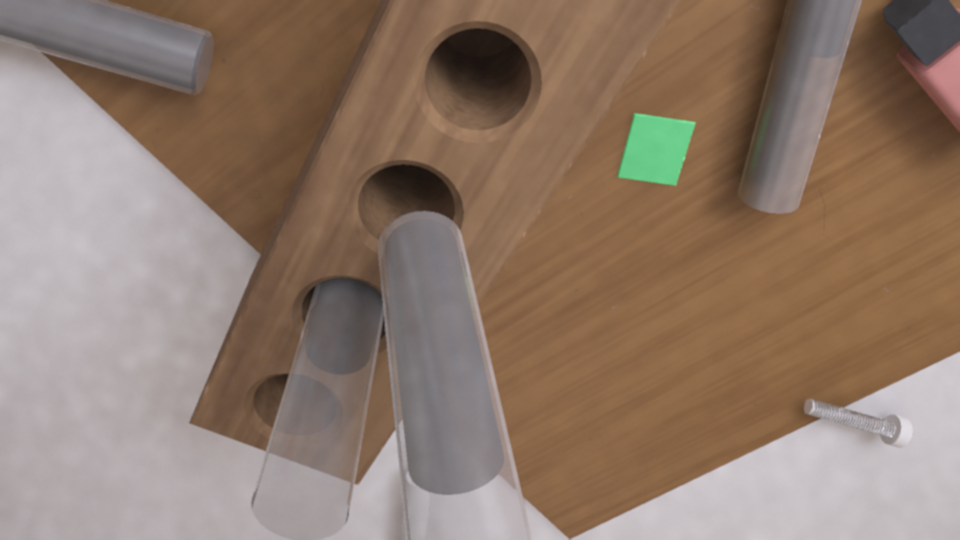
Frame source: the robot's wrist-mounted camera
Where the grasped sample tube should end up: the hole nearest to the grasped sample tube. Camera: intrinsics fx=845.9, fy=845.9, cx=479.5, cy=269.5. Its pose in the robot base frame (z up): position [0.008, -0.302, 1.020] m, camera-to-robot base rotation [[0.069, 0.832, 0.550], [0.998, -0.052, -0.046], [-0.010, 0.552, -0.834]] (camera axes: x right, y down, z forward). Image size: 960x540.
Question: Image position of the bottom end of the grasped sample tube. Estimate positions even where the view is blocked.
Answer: (420, 243)

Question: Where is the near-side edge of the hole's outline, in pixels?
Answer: (411, 169)

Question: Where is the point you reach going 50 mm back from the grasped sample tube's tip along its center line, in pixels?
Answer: (449, 422)

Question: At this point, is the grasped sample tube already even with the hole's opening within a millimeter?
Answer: no

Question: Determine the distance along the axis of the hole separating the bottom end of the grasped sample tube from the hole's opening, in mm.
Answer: 11.4 mm

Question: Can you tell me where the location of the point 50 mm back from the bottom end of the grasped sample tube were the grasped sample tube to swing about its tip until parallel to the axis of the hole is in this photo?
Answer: (399, 405)

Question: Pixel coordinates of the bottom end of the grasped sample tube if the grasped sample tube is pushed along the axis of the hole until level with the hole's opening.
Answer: (423, 216)

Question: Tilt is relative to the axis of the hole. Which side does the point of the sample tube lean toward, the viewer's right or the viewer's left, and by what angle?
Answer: The viewer's left, 10°

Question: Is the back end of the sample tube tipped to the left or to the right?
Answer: right

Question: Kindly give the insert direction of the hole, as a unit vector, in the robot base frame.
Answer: [0.00, 0.00, -1.00]

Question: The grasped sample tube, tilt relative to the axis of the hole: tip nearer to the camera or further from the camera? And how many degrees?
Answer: nearer, 3 degrees

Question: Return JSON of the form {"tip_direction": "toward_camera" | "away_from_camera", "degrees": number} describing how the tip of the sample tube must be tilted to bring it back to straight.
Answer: {"tip_direction": "away_from_camera", "degrees": 3}

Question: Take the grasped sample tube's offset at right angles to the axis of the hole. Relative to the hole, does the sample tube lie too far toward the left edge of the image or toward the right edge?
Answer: It lies too far toward the right edge.

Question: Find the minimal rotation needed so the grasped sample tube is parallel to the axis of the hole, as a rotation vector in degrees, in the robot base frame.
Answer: [9, -6, 0]
